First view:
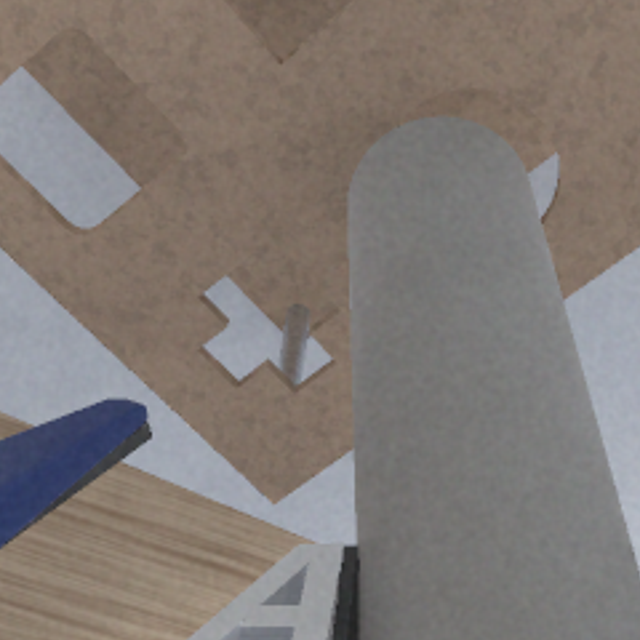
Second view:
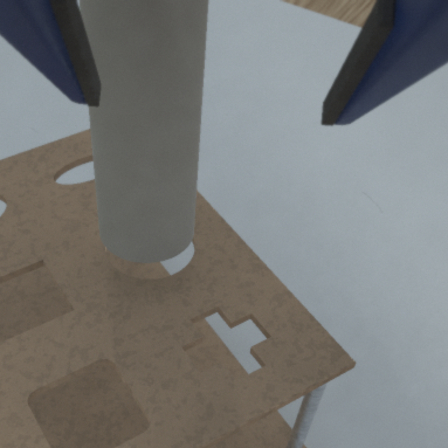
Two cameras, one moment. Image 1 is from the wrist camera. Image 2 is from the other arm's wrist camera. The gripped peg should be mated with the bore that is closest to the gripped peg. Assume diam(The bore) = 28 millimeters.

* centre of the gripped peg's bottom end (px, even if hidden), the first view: (439, 201)
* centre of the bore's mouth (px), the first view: (471, 176)
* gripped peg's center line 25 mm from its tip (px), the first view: (450, 274)
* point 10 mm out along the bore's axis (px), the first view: (472, 202)
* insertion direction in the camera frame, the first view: [-0.03, -0.58, 0.81]
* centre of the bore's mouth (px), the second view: (150, 245)
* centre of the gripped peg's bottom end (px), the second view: (146, 234)
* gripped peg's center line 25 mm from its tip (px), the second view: (146, 164)
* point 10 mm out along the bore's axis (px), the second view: (149, 221)
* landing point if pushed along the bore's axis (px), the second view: (147, 256)
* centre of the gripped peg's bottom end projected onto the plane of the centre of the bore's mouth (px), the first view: (439, 176)
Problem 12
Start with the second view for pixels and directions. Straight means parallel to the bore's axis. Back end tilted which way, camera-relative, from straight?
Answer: Away from the camera.
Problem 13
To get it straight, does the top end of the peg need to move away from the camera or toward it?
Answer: Toward
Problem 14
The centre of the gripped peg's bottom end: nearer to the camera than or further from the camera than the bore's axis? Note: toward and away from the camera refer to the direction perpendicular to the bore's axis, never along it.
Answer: nearer
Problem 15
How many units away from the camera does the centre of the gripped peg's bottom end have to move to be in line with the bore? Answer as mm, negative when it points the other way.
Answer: 5
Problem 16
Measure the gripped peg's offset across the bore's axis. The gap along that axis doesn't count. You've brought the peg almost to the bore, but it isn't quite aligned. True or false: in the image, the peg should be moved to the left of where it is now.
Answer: False
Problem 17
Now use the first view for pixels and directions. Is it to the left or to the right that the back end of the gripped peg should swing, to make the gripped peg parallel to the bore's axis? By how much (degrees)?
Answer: left, 3 deg
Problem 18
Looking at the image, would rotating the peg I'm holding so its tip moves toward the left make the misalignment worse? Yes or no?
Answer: Yes
